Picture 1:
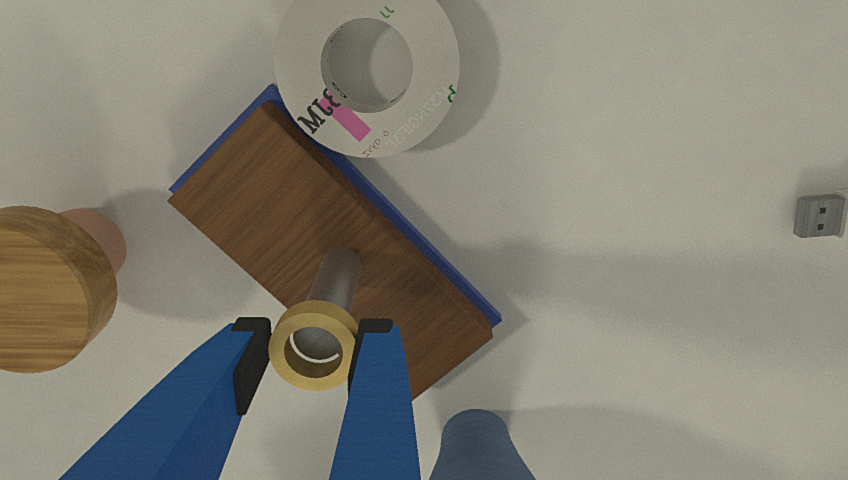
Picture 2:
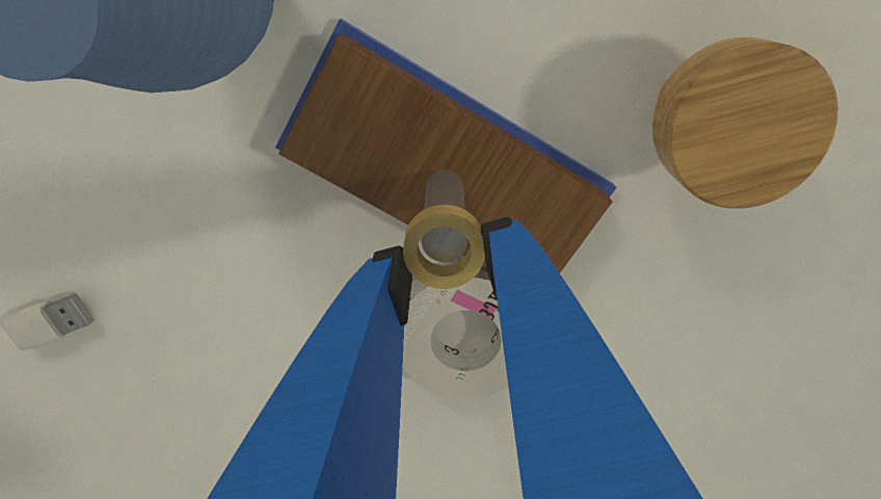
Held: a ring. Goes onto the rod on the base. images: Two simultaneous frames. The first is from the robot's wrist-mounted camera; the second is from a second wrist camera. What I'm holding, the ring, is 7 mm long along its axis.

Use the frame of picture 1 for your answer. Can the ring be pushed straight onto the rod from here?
Yes. It's lined up and straight, so push it straight on.
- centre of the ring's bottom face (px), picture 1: [318, 338]
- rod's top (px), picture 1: [318, 338]
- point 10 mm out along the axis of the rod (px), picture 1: [310, 361]
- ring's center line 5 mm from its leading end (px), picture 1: [314, 349]
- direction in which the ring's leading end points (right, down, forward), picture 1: [0.01, -0.36, 0.93]
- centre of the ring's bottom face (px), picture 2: [444, 241]
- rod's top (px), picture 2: [444, 241]
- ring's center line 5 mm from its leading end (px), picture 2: [444, 249]
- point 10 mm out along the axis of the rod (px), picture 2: [444, 257]
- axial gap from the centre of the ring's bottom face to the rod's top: 0.1 mm
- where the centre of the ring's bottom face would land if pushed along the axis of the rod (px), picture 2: [444, 241]
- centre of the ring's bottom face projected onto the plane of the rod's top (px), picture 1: [318, 337]

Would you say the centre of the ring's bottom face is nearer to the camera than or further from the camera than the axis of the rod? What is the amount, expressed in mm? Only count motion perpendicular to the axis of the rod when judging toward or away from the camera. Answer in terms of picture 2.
further, 0.1 mm
